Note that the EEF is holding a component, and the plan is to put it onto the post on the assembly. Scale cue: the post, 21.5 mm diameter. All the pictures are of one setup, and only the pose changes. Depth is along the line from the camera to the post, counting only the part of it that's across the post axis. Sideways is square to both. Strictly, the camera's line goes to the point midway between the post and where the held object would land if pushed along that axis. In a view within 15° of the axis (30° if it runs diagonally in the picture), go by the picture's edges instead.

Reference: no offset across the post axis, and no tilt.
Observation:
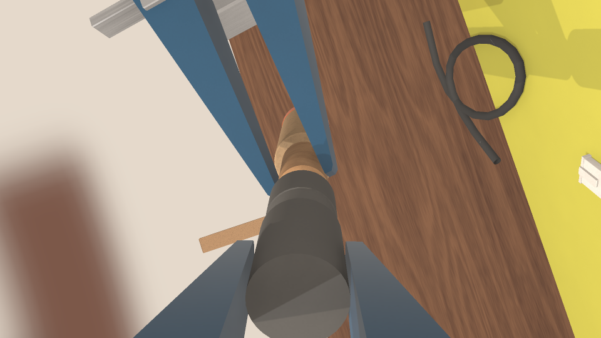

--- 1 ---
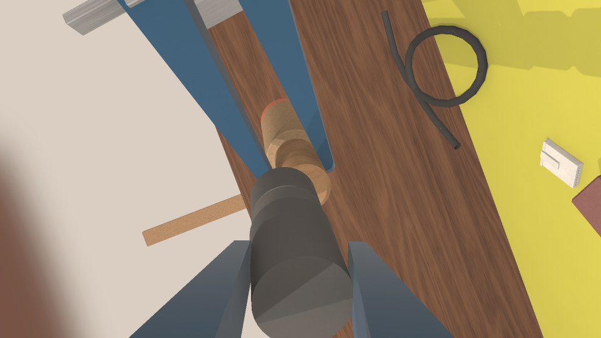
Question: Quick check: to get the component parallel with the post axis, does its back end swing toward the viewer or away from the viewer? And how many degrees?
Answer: 0 degrees

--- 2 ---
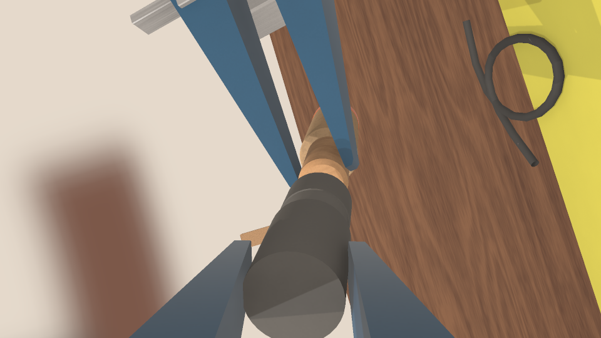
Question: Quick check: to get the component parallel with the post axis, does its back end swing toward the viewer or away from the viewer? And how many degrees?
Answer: Away, 1 degree

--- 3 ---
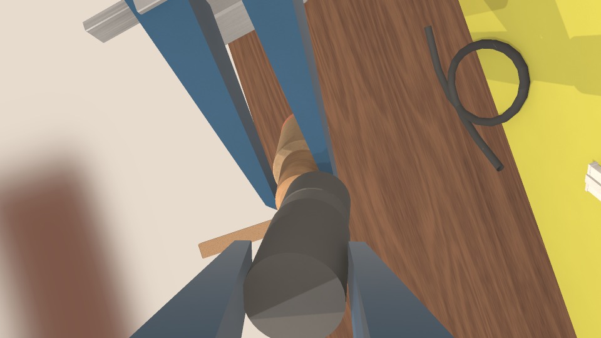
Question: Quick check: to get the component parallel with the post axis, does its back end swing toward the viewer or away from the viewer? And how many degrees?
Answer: 0 degrees

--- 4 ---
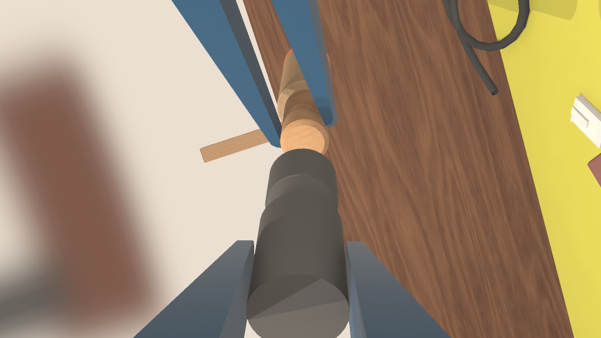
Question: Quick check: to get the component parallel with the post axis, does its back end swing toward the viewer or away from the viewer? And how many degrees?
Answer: Toward, 1 degree

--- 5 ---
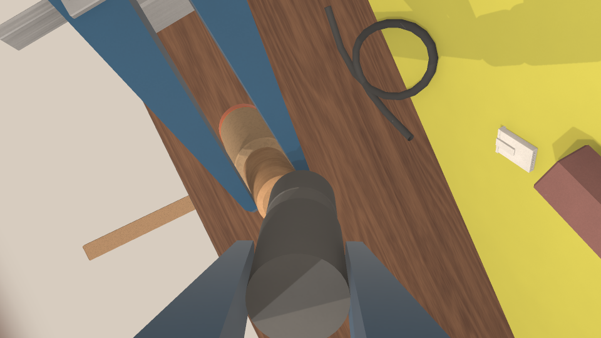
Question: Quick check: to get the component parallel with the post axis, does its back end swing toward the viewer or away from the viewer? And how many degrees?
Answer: Away, 9 degrees
